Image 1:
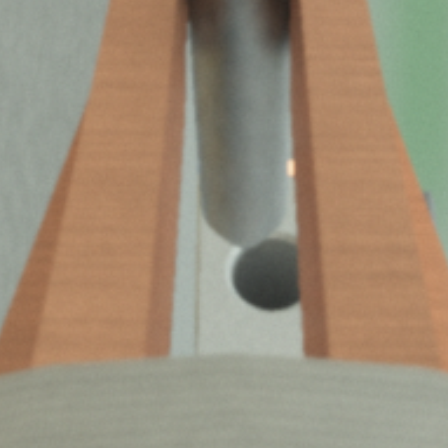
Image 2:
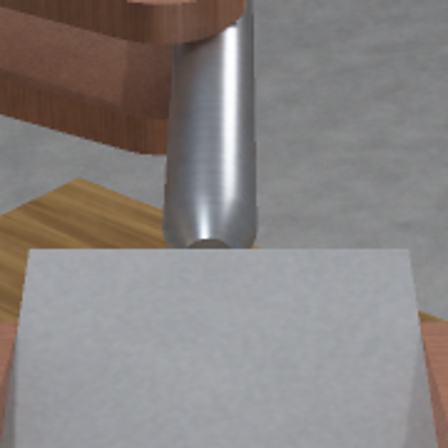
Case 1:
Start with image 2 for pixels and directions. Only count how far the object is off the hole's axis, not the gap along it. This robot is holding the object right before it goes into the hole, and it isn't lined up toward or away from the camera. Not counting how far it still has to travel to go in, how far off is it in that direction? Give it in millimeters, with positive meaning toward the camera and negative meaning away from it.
-3.3 mm
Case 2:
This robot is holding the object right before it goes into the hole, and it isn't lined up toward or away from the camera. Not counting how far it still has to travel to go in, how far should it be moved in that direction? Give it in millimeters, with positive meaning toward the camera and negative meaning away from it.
+3.3 mm
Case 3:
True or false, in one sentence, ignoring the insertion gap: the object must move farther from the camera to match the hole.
False, it must not move farther from the camera.
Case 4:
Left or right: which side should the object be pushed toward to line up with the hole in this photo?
right
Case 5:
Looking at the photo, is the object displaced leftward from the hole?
Yes
